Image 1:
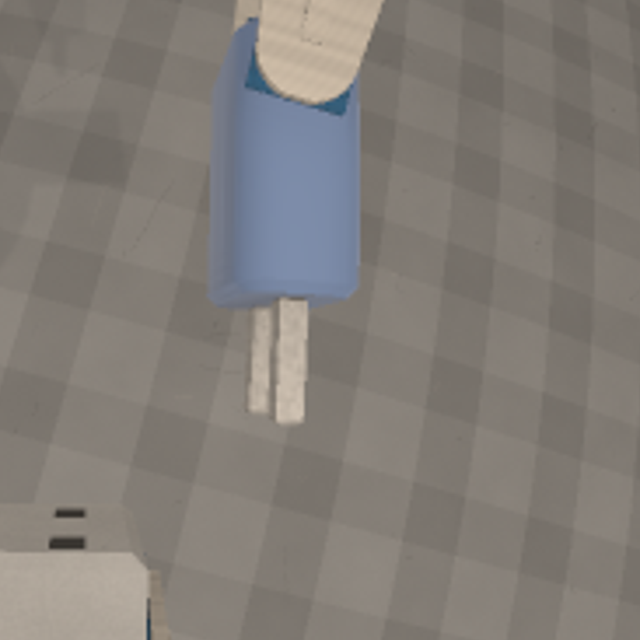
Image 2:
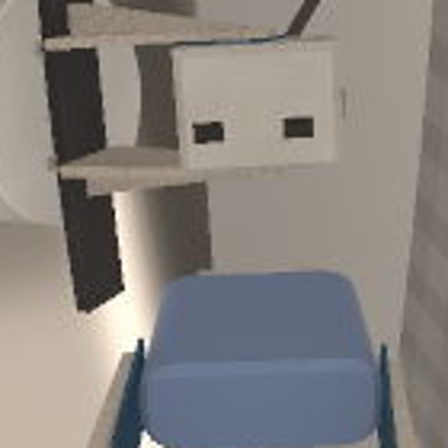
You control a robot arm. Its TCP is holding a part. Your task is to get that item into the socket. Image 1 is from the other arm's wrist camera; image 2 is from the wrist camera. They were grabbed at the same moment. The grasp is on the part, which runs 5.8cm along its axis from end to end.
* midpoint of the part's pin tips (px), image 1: (270, 417)
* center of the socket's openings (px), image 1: (68, 526)
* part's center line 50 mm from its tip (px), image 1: (277, 105)
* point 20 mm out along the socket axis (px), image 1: (68, 399)
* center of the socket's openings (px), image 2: (253, 130)
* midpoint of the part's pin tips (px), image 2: (258, 275)
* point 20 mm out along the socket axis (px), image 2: (251, 147)
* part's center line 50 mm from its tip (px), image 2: (260, 388)
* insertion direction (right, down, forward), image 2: [-0.02, -0.35, 0.94]
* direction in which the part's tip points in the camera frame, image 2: [-0.04, -0.38, 0.93]
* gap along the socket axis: 17.2 mm
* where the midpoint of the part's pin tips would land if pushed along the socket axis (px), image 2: (259, 250)
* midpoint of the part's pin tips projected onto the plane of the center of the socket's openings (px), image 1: (267, 526)
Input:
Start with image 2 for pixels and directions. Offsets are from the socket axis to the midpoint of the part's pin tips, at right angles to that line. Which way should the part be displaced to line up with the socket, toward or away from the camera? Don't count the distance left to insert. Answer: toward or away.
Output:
toward
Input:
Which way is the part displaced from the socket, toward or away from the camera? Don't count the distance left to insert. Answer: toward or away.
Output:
away
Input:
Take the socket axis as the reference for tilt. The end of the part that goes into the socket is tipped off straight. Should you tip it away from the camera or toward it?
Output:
away
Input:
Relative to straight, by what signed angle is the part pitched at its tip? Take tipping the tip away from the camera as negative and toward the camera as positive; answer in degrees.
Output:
+2°
